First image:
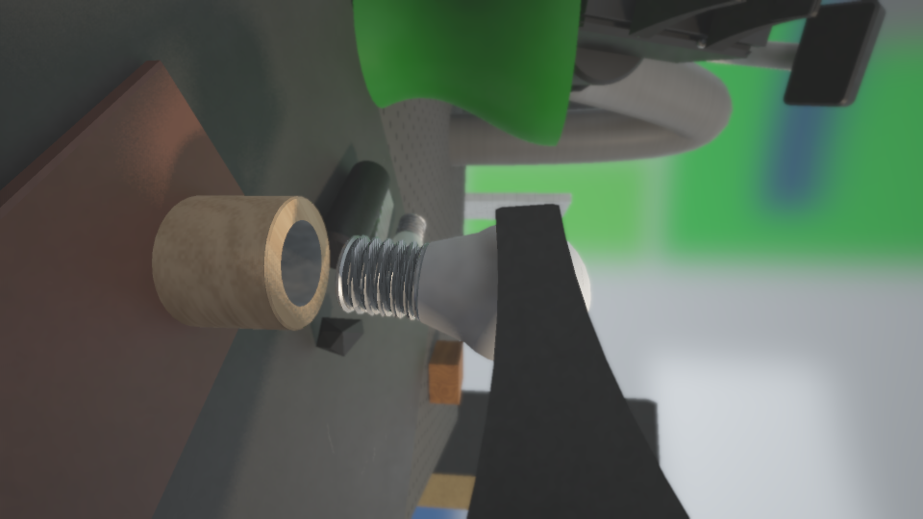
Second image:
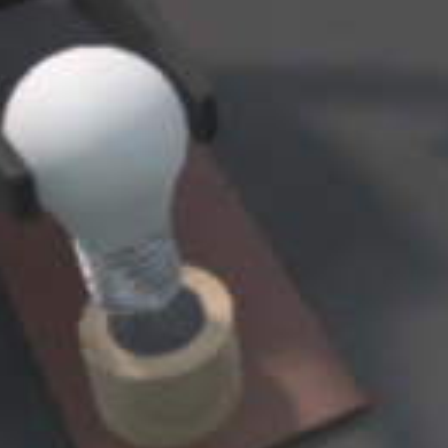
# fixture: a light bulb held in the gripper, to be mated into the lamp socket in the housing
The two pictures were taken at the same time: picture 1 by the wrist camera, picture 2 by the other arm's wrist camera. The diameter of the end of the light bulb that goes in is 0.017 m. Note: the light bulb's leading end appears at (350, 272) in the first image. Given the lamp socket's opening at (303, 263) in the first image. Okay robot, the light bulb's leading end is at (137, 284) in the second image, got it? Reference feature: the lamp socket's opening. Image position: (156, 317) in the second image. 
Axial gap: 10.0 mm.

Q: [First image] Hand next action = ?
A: Swing the light bulb's tail end 5° toward the top of the picture, pivoting on its leading end. Move the light bulb 0.2 cm toward the top of the picture and 0.1 cm toward the viewer. Then push it straight in.
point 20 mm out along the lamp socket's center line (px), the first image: (394, 265)
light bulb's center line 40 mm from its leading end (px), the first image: (538, 295)
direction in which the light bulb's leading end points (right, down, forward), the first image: [-0.99, -0.11, 0.12]
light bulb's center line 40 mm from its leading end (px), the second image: (91, 114)
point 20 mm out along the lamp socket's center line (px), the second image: (143, 246)
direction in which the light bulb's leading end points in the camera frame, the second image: [0.03, 0.76, 0.65]
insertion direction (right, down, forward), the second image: [-0.05, 0.71, 0.70]
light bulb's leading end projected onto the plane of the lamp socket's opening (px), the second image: (144, 319)
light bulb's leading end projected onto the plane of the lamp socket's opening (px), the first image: (305, 271)
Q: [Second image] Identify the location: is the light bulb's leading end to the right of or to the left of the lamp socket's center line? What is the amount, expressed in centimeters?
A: left, 0.2 cm
